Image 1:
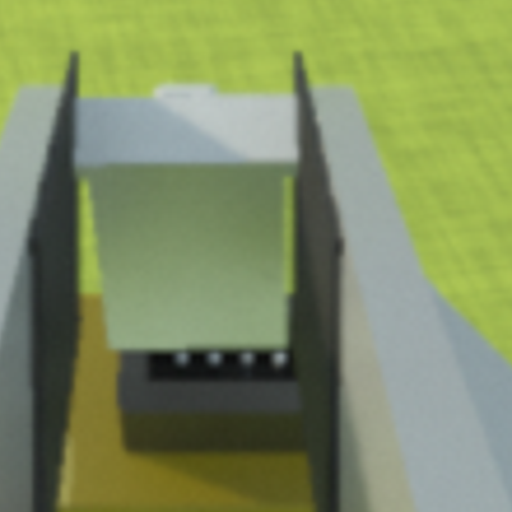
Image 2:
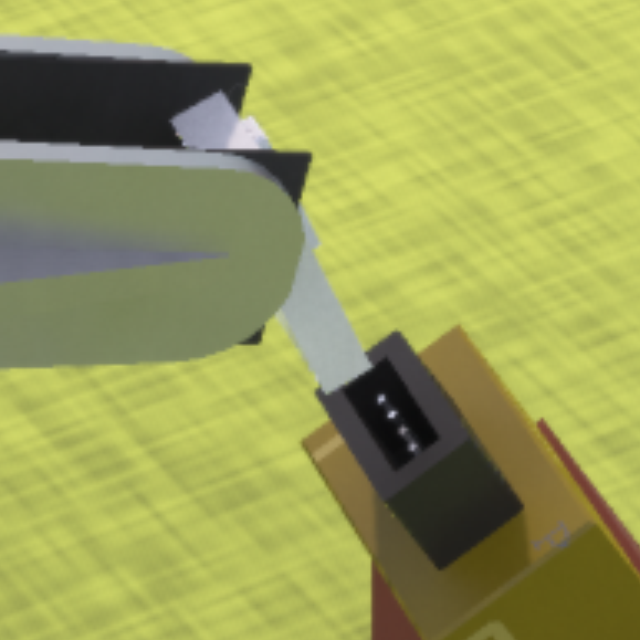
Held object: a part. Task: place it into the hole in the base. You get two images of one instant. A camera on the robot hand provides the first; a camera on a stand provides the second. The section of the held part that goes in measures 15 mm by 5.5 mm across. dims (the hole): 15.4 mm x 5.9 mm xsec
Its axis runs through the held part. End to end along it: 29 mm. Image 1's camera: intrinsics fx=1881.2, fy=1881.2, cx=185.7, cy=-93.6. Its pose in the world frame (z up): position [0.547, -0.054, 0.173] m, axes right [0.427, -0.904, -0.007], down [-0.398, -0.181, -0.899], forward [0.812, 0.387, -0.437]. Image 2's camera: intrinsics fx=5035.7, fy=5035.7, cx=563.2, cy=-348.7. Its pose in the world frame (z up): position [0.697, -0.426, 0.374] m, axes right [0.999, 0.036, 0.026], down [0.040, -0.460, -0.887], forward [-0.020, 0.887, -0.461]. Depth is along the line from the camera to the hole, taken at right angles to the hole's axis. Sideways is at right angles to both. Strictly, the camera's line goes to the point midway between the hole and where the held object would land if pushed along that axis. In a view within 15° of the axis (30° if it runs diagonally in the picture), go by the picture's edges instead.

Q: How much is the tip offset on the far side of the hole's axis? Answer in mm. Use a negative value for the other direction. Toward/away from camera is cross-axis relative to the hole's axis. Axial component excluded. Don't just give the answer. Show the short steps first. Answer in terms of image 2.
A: Image 2: tip at (325, 344), hole at (390, 413)
Image 1: tip at (197, 320), hole at (231, 351)
Let g be the gap along the axis, d the offset away from image 2's camera, and s the offset to the right in image 2
s ≈ -0.8 mm
In image 2 it looks 9.8 mm out along the axis: 0.75 g + 0.66 d = 9.8
In image 1 it looks -3.0 mm across the axis (right is positive): -0.99 d - 0.11 s = -3.0
Solving: g = 10.3 mm, d = 3.1 mm
=> +3.1

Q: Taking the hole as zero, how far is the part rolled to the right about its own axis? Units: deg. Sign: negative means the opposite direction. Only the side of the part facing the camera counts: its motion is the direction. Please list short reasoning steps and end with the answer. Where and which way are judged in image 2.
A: Across its tip, its midline runs from (301, 357) to (348, 330)
Matched to the hole, that would run from (301, 357) to (348, 330)
So it's rolled about 0°
=> 0

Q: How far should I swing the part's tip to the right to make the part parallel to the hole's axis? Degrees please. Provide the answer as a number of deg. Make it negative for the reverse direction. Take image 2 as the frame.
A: +9
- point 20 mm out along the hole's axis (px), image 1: (233, 265)
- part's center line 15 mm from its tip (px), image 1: (191, 227)
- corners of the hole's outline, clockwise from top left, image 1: (147, 320), (314, 319), (316, 382), (146, 382)
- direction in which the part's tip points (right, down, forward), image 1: [0.03, 0.66, 0.75]
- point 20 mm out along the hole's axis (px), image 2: (298, 297)
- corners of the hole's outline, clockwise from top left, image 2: (341, 390), (386, 356), (440, 438), (394, 472)
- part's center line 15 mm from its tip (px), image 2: (271, 241)
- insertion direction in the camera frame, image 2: [0.45, 0.68, 0.58]
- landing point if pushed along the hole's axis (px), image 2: (372, 403)
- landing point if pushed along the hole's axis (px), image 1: (197, 362)
